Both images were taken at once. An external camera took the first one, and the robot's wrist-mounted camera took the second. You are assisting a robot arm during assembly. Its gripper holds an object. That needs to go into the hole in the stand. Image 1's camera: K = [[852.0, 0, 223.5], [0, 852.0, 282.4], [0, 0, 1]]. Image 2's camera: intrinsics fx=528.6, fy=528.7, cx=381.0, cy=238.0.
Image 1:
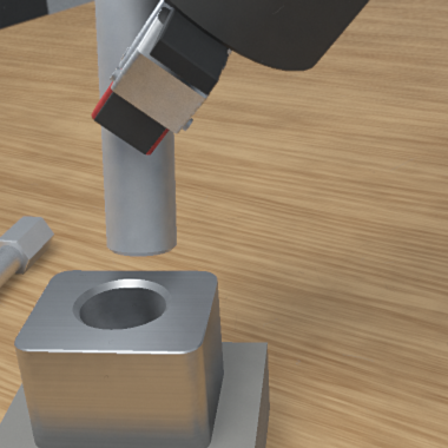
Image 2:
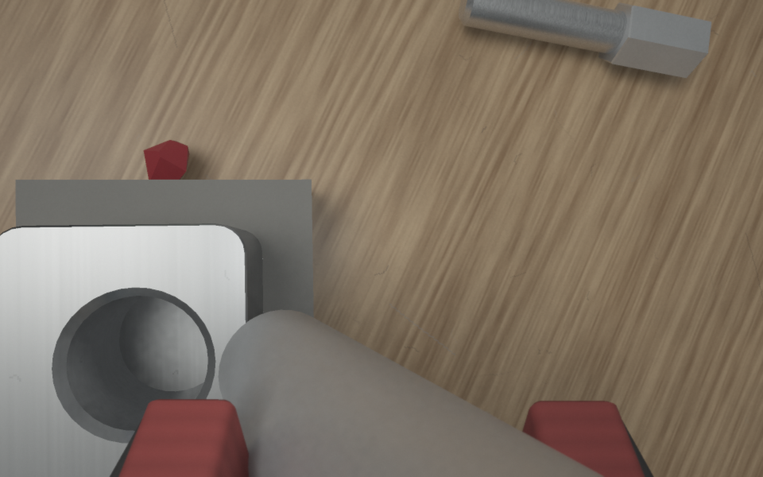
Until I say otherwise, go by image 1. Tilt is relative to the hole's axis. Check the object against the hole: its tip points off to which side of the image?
Left
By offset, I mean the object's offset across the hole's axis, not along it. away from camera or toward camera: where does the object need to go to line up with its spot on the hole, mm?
toward camera, 30 mm
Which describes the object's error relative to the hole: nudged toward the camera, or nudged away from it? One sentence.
It's nudged away from the camera.
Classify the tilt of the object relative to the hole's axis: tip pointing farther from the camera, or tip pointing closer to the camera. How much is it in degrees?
13° closer
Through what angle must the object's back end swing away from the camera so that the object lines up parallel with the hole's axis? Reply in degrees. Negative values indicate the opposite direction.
-13
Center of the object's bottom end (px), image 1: (142, 249)
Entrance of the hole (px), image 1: (122, 303)
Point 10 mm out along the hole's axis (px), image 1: (118, 277)
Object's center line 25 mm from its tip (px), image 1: (139, 181)
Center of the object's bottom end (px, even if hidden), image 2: (279, 368)
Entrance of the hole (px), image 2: (135, 365)
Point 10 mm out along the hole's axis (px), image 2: (118, 376)
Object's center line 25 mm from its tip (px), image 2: (307, 401)
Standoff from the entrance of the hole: 5 mm
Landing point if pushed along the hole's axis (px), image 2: (281, 363)
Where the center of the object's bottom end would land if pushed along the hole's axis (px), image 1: (143, 260)
